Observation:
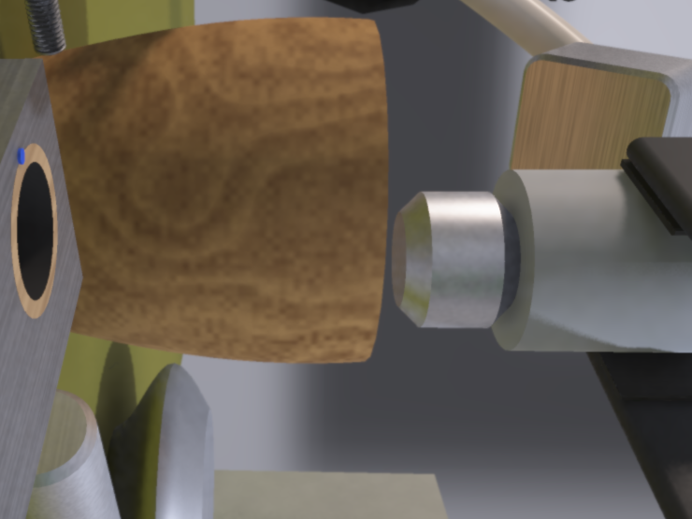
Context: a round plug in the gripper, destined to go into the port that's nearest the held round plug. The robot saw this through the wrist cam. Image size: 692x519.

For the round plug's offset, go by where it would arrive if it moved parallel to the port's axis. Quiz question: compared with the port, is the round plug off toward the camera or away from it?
Away from it

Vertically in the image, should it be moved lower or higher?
Higher

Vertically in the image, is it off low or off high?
Low

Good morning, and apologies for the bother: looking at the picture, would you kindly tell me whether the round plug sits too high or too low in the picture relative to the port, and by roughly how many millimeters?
Too low, by 3 mm
